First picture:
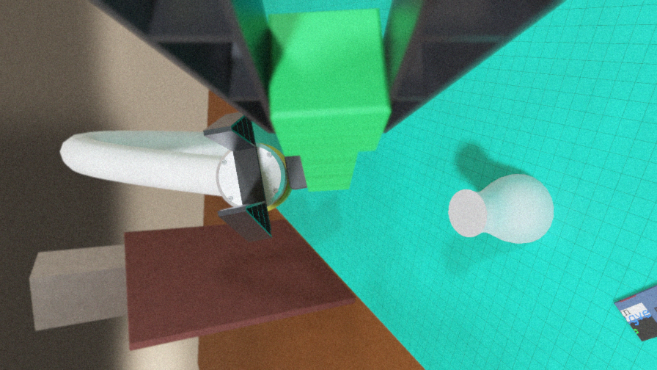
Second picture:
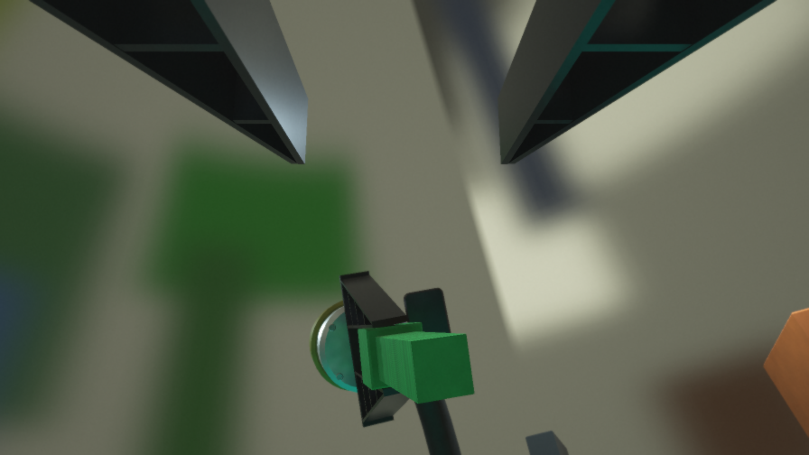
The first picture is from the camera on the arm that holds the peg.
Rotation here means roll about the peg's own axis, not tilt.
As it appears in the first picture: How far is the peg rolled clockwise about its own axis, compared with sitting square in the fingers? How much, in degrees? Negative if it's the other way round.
-4
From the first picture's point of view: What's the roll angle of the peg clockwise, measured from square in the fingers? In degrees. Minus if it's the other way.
-4
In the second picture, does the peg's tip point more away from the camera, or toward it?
Toward
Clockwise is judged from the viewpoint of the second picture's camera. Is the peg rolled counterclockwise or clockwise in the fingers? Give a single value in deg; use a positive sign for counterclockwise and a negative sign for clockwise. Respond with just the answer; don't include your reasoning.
-4
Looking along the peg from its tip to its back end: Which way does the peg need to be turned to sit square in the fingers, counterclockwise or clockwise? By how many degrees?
4° counterclockwise
